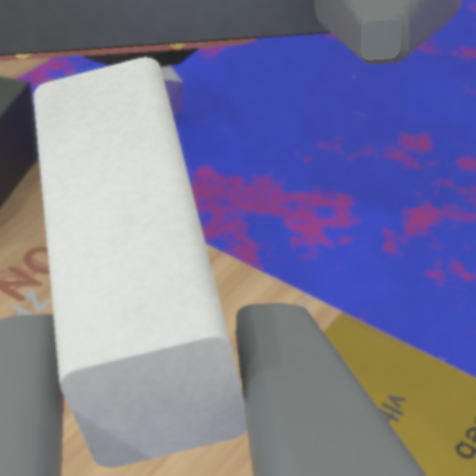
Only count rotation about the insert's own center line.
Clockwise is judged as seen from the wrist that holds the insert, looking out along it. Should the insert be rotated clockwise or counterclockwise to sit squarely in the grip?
clockwise
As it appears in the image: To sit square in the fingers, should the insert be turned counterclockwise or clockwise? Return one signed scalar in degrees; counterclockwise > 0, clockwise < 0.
-10
